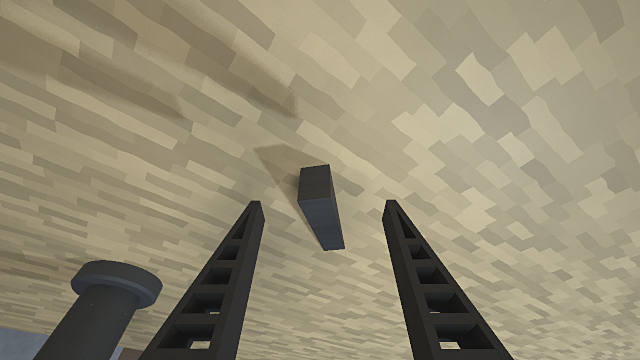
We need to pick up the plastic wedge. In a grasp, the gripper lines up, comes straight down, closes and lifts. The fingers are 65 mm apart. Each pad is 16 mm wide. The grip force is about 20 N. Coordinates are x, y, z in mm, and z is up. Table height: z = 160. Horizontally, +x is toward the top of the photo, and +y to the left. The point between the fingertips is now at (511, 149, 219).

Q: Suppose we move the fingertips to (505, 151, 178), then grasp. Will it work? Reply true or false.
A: false

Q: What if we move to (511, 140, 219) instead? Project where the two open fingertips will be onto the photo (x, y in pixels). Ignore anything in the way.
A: (279, 210) and (400, 210)
